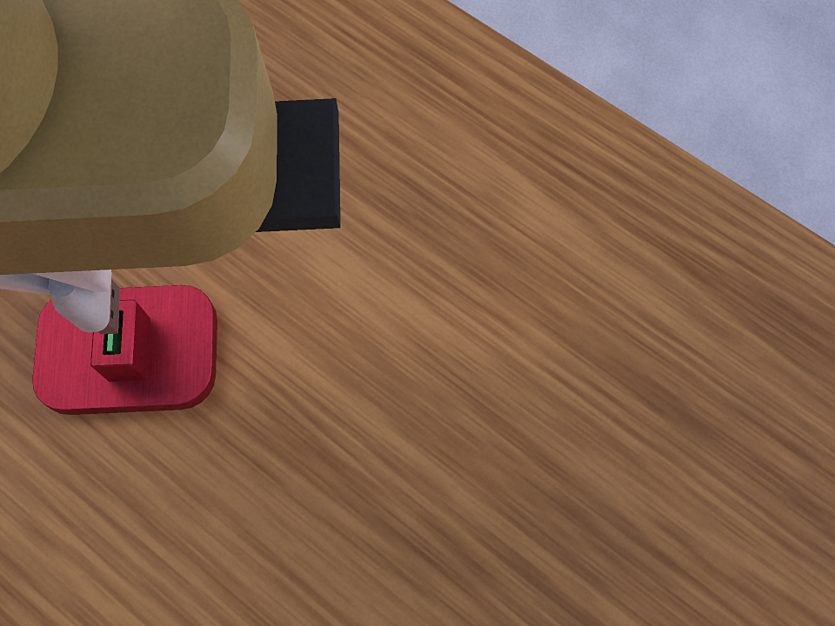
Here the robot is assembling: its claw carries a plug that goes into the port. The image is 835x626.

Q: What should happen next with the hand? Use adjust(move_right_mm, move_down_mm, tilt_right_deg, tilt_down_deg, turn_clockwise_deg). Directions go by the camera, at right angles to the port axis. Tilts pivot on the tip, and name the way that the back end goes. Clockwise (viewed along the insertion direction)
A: adjust(-4.8, -0.1, -1, -4, 0)
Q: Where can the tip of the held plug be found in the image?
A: [110, 310]
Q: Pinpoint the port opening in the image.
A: [113, 332]
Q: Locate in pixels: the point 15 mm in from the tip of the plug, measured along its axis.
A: [90, 293]
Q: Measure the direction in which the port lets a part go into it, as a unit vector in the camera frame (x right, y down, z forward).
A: [0.03, 0.34, 0.94]
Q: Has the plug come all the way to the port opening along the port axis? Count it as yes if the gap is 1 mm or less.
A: no
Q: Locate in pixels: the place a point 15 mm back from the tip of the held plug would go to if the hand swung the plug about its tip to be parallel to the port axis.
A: [90, 288]
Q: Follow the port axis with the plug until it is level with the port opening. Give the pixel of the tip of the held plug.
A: [130, 332]
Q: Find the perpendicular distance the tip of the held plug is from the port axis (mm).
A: 4.8 mm
